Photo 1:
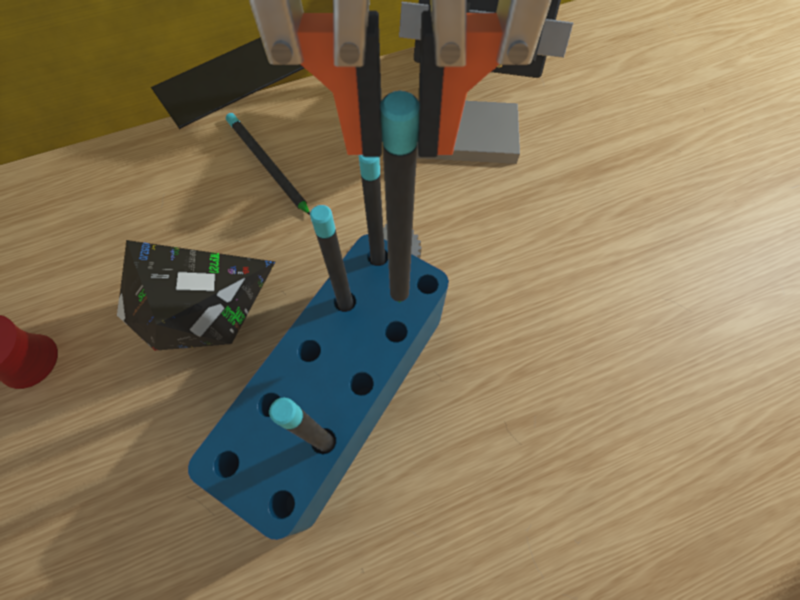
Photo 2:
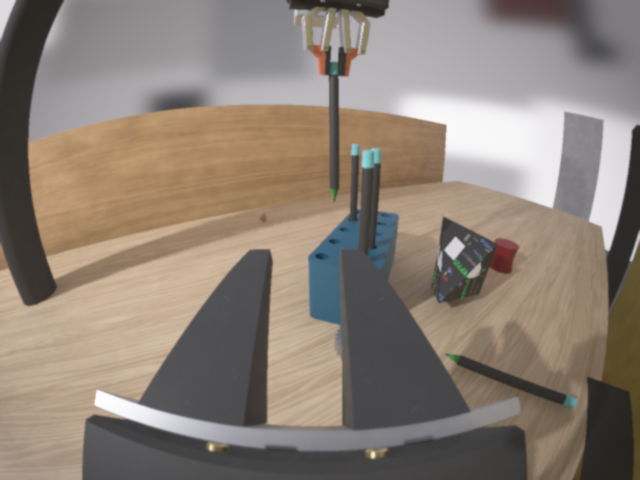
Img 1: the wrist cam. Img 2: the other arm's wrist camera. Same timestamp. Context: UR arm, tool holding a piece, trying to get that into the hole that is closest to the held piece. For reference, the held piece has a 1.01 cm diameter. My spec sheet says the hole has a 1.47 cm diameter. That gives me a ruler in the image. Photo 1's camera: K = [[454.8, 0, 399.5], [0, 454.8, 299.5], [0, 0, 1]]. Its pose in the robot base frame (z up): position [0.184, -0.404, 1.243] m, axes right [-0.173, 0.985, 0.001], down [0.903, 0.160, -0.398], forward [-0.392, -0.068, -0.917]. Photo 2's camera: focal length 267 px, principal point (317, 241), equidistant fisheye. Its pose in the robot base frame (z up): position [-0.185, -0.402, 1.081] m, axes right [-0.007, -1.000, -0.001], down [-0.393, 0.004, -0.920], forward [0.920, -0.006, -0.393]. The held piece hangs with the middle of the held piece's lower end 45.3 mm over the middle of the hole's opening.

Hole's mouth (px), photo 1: (396, 331)
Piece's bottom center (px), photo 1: (399, 302)
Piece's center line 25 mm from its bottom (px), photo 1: (399, 285)
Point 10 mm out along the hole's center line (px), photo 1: (395, 326)
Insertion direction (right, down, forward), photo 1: [0.00, 0.40, 0.92]
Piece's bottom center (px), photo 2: (334, 201)
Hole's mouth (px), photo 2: (335, 241)
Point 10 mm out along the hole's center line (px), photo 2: (335, 232)
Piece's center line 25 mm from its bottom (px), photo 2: (334, 178)
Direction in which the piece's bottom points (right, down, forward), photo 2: [0.01, 0.94, 0.34]
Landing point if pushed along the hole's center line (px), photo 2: (333, 241)
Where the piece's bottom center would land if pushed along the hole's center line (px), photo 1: (399, 329)

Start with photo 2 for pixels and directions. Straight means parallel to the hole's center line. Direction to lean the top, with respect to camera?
Toward the camera.

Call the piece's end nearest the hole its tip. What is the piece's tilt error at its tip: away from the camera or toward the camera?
The tip is off by 3° toward the camera.

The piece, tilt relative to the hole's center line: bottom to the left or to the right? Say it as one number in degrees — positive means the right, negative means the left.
1

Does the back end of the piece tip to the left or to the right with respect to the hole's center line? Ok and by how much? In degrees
Left, 1°

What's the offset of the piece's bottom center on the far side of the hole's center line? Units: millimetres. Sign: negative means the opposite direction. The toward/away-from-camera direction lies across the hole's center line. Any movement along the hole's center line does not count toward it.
-1.9

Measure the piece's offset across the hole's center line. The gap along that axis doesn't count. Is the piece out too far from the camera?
No

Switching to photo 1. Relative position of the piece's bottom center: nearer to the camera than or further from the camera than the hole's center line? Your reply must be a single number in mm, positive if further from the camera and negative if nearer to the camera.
1.4

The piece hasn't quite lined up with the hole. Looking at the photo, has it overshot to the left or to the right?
It has overshot to the right.

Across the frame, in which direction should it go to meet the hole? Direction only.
left
